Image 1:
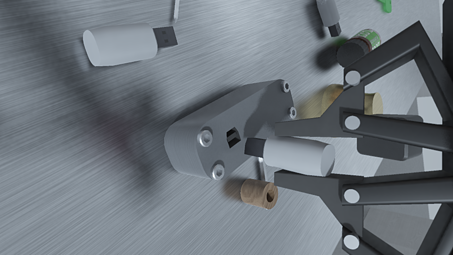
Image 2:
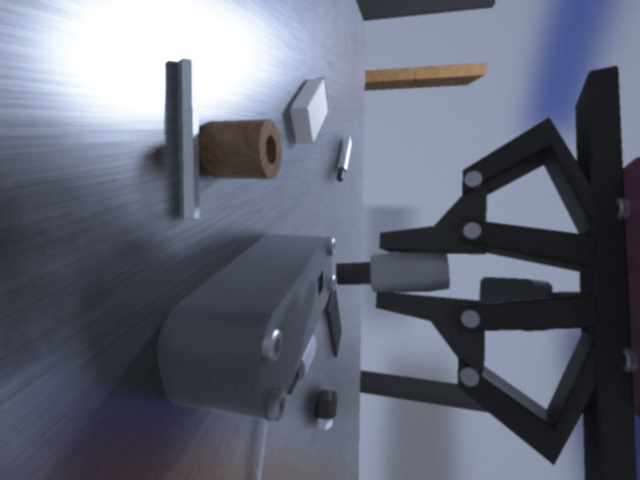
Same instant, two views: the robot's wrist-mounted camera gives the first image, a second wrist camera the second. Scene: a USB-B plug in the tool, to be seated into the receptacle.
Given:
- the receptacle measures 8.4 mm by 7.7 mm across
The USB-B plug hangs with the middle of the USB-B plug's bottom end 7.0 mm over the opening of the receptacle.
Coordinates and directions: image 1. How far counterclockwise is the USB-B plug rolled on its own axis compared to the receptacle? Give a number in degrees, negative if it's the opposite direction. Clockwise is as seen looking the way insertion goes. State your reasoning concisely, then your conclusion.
Across its tip, its midline runs from (249, 153) to (250, 137)
Matched to the receptacle, that would run from (251, 152) to (248, 138)
So it's rolled about 27° clockwise
Final answer: -27

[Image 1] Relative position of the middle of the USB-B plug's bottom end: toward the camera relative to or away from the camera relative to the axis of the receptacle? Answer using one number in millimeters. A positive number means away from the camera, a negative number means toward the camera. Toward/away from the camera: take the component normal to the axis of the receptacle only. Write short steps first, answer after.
Image 1: tip at (250, 145), receptacle at (233, 136)
Image 2: tip at (338, 274), receptacle at (320, 283)
Let g be the gap along the axis, d the offset away from image 1's camera, and s the offset downward in image 1
s ≈ 3.5 mm
In image 1 it looks 7.8 mm out along the axis: 0.72 g + 0.7 d - 0.01 s = 7.8
In image 2 it looks 6.0 mm out along the axis: 0.98 g - 0.22 d + 0.01 s = 6.0
Solving: g = 7.0 mm, d = 4.0 mm
Final answer: 4.0

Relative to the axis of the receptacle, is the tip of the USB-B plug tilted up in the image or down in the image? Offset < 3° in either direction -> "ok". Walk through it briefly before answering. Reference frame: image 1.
Tip at (250, 145)
30 mm back along its center line: (312, 157)
If it were straight, that would be at (311, 149)
The difference has a component of 8.1 px down in the image
At about 2.68 px/mm, that's 8.1 / 2.68 = 3.0 mm
Its rear end leans asin(3.0 / 30) = 6° that way, so its tip points up in the image
Final answer: up
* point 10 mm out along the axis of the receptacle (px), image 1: (249, 137)
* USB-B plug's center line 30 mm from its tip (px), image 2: (427, 271)
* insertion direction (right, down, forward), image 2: [-0.97, -0.05, 0.23]
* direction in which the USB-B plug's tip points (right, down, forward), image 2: [-0.96, 0.06, 0.26]
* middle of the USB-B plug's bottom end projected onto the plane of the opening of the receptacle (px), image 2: (319, 273)
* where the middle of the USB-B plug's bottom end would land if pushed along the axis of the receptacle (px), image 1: (238, 144)

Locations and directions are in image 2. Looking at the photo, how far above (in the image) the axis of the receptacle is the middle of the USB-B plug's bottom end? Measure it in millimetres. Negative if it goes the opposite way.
3.8

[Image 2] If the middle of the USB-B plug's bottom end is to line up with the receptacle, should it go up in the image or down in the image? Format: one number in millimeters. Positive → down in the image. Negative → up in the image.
3.8

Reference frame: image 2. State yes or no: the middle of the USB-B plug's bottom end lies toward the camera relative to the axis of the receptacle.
yes
